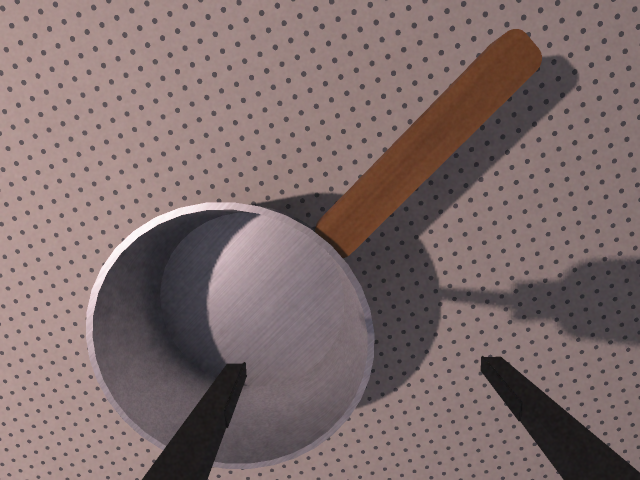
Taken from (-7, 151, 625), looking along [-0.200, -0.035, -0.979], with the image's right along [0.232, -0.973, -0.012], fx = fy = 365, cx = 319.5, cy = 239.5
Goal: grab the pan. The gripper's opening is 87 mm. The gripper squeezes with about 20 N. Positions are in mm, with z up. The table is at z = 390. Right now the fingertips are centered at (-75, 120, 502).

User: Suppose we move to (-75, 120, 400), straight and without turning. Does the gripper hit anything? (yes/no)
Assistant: no

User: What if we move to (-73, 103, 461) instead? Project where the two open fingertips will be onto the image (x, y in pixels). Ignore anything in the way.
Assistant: (300, 326) and (481, 321)

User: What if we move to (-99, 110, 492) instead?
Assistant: (265, 412) and (477, 407)
